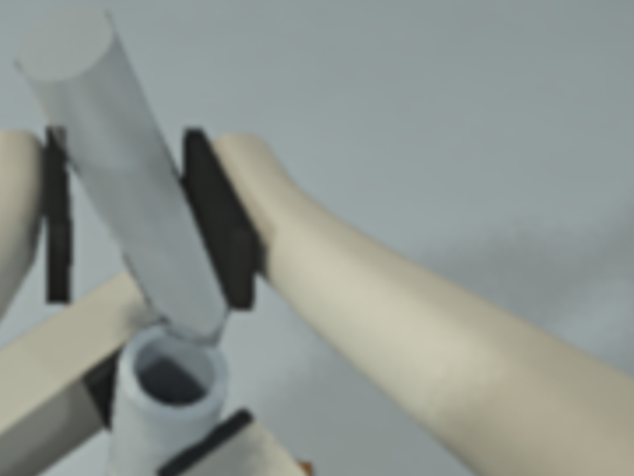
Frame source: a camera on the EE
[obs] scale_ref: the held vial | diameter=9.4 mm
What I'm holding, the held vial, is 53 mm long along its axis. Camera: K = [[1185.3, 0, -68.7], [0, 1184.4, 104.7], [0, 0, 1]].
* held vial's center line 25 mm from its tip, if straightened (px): [238, 214]
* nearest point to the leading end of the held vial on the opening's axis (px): [180, 337]
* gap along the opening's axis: 8.0 mm
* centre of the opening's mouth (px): [174, 370]
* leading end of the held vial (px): [210, 340]
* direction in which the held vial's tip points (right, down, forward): [0.40, 0.64, 0.65]
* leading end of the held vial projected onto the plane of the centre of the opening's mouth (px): [202, 373]
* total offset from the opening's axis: 3.5 mm
